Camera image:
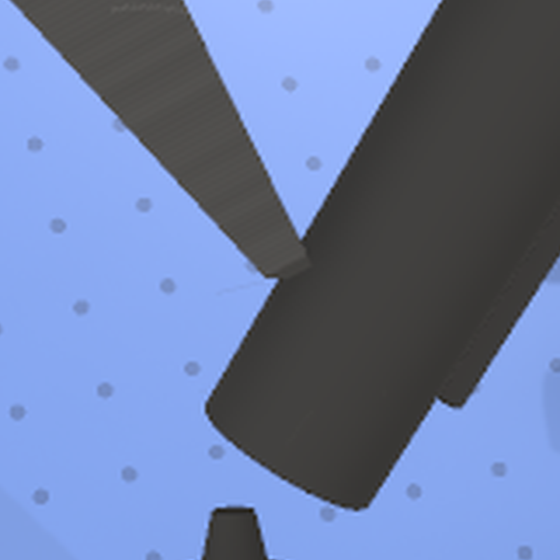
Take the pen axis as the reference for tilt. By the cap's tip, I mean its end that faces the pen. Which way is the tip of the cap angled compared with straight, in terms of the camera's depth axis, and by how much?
Away from the camera, 4.3°
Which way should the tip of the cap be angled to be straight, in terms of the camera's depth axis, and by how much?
Toward the camera, 4.3°
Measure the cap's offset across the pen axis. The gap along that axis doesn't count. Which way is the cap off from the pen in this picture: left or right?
right
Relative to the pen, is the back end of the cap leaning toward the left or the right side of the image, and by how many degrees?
Toward the right side, 32.0 degrees
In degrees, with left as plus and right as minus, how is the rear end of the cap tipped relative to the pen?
-32.0°
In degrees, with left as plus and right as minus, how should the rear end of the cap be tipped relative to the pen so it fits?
+32.0°
